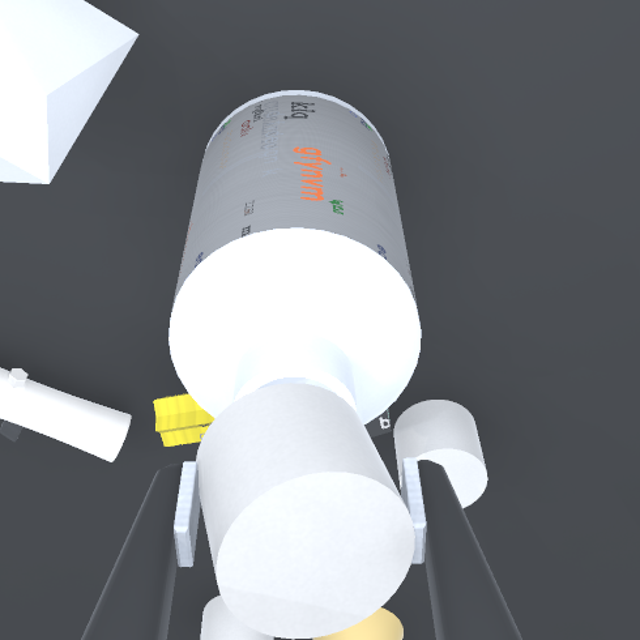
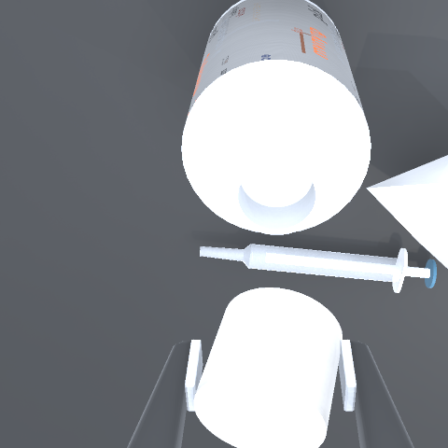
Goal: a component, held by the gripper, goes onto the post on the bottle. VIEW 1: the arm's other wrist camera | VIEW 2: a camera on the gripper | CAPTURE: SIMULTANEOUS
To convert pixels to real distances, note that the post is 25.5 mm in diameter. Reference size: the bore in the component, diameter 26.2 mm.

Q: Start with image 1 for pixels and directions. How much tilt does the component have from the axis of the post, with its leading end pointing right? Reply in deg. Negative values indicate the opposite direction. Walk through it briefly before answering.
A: Leading end at (282, 459)
20 mm back along its center line: (310, 536)
If it were straight, that would be at (280, 554)
The difference has a component of 29.3 px right
At about 6.83 px/mm, that's 29.3 / 6.83 = 4.3 mm
Its back end leans asin(4.3 / 20) = 12° that way, so its leading end points left
Answer: -12

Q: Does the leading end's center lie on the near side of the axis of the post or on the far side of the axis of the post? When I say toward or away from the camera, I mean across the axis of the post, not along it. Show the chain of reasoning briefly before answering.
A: Image 1: leading end at (282, 459), post at (294, 417)
Image 2: leading end at (282, 328), post at (276, 196)
Let g be the gap along the axis, d the offset away from image 1's camera, and s the offset to the right in image 1
s ≈ -2.0 mm
In image 1 it looks 6.8 mm out along the axis: 0.66 g + 0.76 d + 0.01 s = 6.8
In image 2 it looks 31.8 mm out along the axis: 0.51 g - 0.86 d - 0.05 s = 31.8
Solving: g = 31.4 mm, d = -18.3 mm
Answer: Near side

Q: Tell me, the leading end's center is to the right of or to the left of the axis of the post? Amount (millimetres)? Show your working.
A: Leading end at (282, 459), post at (294, 417)
Gap along the axis ≈ 31.3 mm
Pushed straight on, it lands at (285, 345)
Its miss has a component of 10.2 px left
Scale that way ≈ 5.05 px/mm
Offset = 10.2 / 5.05 = 2.0 mm
Answer: 2.0 mm left

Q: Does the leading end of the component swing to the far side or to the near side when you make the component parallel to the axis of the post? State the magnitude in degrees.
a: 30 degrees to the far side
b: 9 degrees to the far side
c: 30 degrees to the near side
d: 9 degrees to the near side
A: d
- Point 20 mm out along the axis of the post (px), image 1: (293, 489)
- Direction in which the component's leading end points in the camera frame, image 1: [-0.22, -0.37, 0.90]
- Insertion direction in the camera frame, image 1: [0.00, -0.51, 0.86]
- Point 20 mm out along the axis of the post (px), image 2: (277, 239)
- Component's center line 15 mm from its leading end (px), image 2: (269, 380)
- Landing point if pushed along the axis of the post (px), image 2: (281, 252)

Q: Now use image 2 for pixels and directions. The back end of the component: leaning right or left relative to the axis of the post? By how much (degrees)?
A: 13 degrees left

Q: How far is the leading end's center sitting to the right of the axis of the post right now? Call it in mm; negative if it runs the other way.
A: 0.9

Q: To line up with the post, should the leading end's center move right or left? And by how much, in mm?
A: 0.9 mm left
